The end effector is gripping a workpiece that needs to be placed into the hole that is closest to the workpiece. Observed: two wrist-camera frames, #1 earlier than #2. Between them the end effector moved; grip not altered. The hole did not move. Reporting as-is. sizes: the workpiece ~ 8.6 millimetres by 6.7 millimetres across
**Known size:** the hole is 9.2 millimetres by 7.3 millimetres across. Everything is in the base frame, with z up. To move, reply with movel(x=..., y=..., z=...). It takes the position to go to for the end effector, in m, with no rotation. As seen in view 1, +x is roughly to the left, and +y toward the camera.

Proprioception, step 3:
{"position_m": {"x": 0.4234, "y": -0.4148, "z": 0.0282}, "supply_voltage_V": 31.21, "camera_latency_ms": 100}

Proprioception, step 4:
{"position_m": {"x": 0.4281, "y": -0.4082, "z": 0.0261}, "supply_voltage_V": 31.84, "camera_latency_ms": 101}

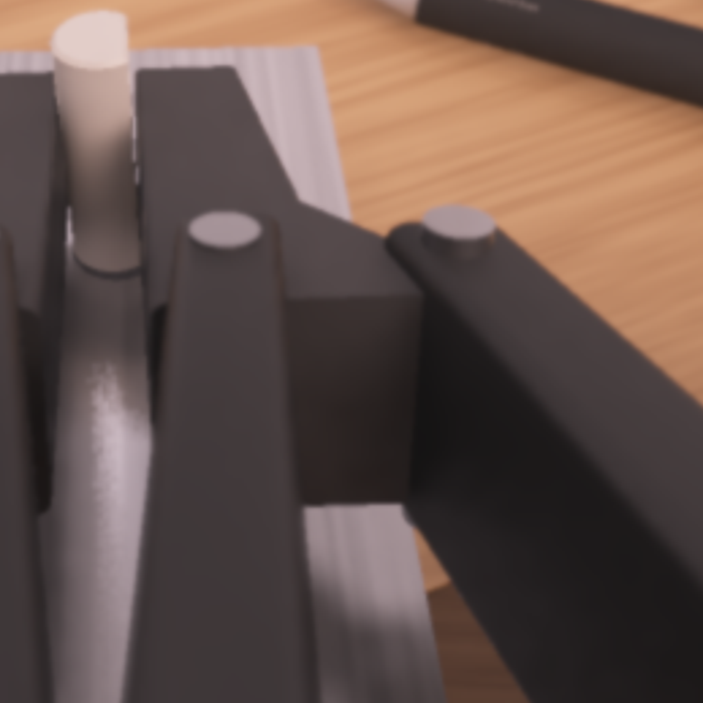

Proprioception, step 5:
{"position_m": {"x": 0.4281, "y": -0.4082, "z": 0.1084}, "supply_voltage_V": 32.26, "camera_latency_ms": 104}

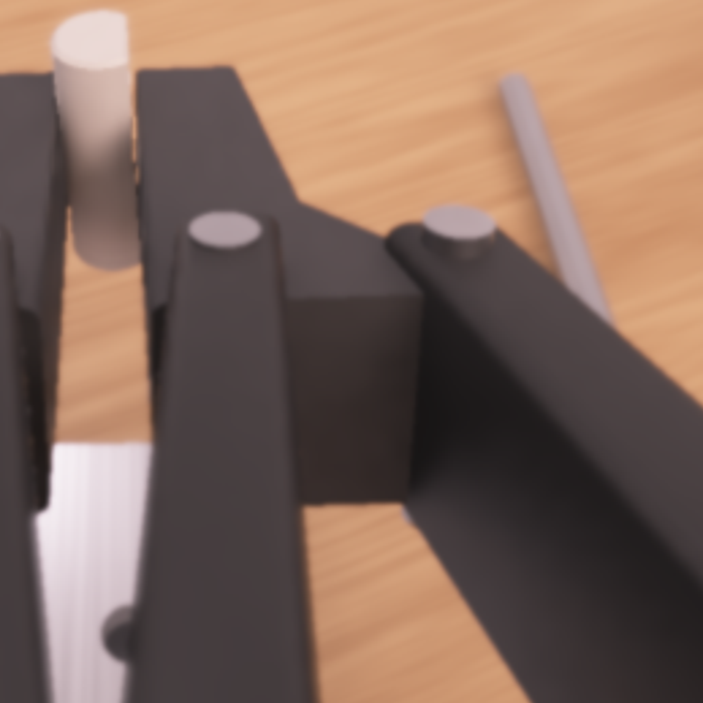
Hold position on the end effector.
movel(x=0.4281, y=-0.4082, z=0.1084)
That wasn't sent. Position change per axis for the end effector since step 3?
{"x": 0.0047, "y": 0.0066, "z": 0.0802}
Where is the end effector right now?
{"x": 0.4281, "y": -0.4082, "z": 0.1084}
